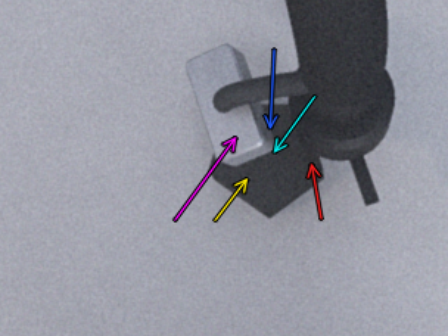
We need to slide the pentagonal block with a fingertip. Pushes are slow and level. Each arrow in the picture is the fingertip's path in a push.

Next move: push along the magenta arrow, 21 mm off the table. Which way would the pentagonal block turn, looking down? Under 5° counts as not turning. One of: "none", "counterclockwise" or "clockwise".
clockwise
